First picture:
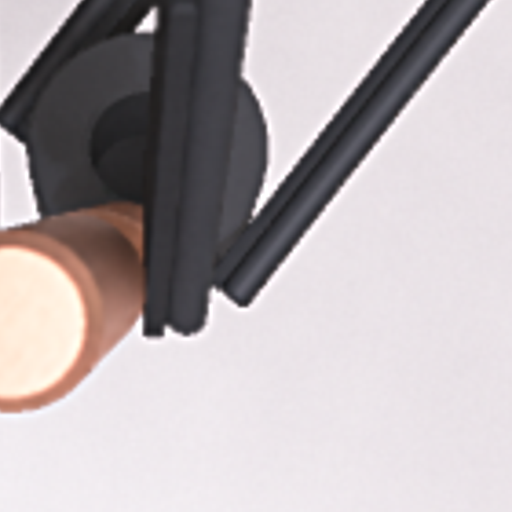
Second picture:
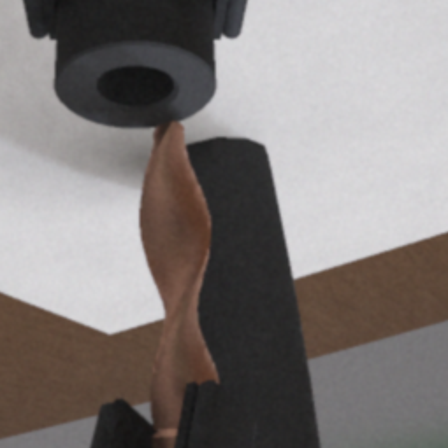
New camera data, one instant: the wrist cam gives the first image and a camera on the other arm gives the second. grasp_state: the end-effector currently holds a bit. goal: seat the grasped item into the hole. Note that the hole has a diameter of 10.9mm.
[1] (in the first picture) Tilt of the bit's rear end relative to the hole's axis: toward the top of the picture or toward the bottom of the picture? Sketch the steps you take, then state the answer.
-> Leading end at (123, 256)
50 mm back along its center line: (65, 290)
If it were straight, that would be at (124, 143)
The difference has a component of 143.2 px toward the bottom of the picture
At about 14.05 px/mm, that's 143.2 / 14.05 = 10.2 mm
Its rear end leans asin(10.2 / 50) = 12° that way, so its leading end points toward the top of the picture
Answer: Down
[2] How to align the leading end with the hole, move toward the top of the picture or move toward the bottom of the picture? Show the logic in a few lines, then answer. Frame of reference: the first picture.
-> Leading end at (123, 256), hole at (147, 146)
Gap along the axis ≈ 1.2 mm
Pushed straight in, it lands at (123, 258)
Its miss has a component of 112.9 px toward the bottom of the picture
Scale that way ≈ 10.37 px/mm
Offset = 112.9 / 10.37 = 10.9 mm
Answer: Up
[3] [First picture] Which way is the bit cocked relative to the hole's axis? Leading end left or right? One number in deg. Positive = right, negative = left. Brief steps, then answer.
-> Leading end at (123, 256)
50 mm back along its center line: (65, 290)
If it were straight, that would be at (124, 143)
The difference has a component of 59.3 px left
At about 14.46 px/mm, that's 59.3 / 14.46 = 4.1 mm
Its rear end leans asin(4.1 / 50) = 5° that way, so its leading end points right
Answer: 5
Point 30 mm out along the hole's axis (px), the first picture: (152, 68)
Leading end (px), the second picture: (168, 132)
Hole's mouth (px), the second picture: (135, 89)
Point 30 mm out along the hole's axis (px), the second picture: (135, 289)
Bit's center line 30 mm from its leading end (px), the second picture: (182, 333)
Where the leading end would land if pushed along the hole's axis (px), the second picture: (168, 125)
